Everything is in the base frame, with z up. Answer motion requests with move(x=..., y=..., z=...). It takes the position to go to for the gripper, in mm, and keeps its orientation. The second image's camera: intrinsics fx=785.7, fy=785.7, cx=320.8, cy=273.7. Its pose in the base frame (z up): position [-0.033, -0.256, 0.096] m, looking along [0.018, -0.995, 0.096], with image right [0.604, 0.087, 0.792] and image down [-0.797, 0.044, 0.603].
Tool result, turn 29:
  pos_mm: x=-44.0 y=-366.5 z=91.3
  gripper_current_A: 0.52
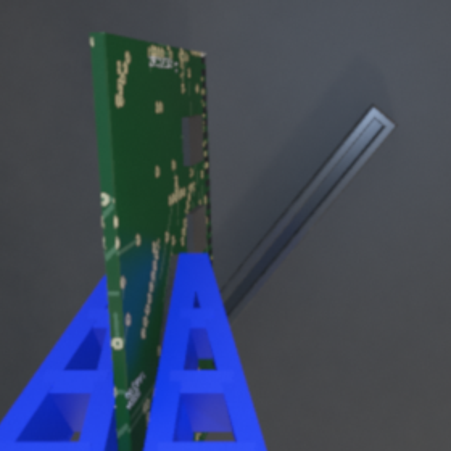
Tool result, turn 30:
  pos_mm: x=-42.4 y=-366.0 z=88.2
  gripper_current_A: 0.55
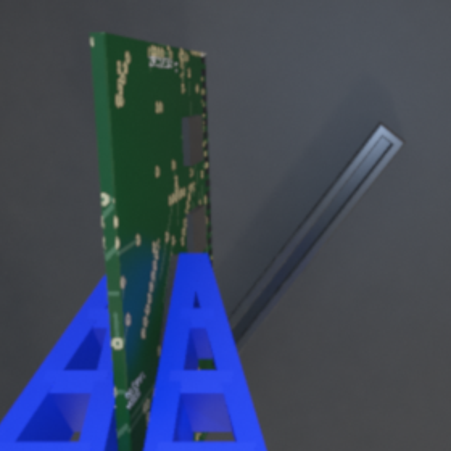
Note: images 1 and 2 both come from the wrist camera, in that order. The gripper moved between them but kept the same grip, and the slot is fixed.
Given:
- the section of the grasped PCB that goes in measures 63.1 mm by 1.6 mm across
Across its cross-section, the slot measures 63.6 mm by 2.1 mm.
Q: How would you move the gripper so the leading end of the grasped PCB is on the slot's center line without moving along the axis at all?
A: move(x=-41.6, y=-365.8, z=102.3)
